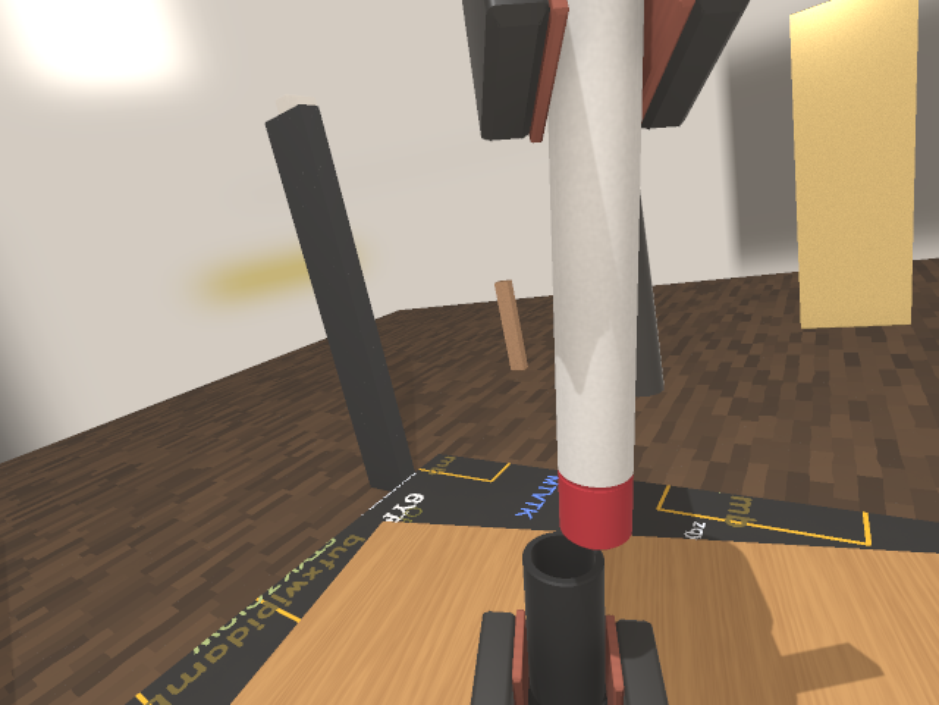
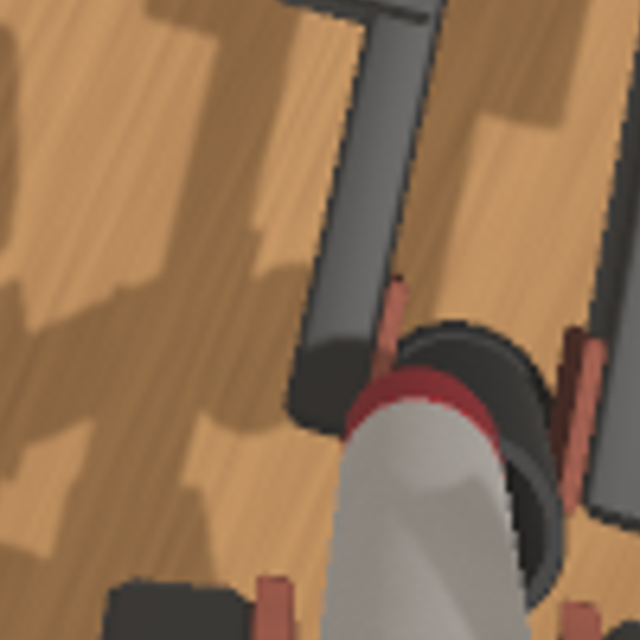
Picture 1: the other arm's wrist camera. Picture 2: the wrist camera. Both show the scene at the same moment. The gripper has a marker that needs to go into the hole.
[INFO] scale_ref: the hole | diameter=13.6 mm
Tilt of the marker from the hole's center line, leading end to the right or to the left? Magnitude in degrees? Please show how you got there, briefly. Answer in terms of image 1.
Leading end at (595, 530)
50 mm back along its center line: (594, 260)
If it were straight, that would be at (591, 259)
The difference has a component of 2.0 px to the right
At about 6.51 px/mm, that's 2.0 / 6.51 = 0.3 mm
Its tail end leans asin(0.3 / 50) = 0° that way
So: 0°
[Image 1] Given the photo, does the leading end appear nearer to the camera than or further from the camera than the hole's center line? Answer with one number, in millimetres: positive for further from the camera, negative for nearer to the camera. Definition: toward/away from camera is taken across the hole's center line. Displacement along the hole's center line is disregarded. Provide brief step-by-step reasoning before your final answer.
Image 1: leading end at (595, 530), hole at (562, 555)
Image 2: leading end at (421, 447), hole at (469, 526)
Let g be the gap along the axis, d the offset away from image 1's camera, and s the offset to the right in image 1
s ≈ 6.5 mm
In image 1 it looks 4.6 mm out along the axis: 0.79 g + 0.62 d - 0.02 s = 4.6
In image 2 it looks -5.9 mm out along the axis: 0.28 g + 0.91 d - 0.31 s = -5.9
Solving: g = 12.3 mm, d = -8.1 mm
So: -8.1
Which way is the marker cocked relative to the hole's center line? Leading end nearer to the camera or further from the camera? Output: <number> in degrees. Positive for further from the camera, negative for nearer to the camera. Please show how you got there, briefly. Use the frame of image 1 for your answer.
If it were straight, the marker would be seen about 55° from end-on
It's seen about 53° from end-on
Its tail end leans 55 - 53 = 2° nearer to the camera, so its leading end points further from the camera
So: 2
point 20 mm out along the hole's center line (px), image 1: (559, 471)
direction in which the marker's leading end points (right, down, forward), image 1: [0.08, 0.95, 0.29]
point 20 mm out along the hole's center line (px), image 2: (475, 603)
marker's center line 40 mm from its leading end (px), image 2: (424, 593)
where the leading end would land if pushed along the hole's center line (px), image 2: (420, 409)
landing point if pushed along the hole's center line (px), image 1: (595, 585)
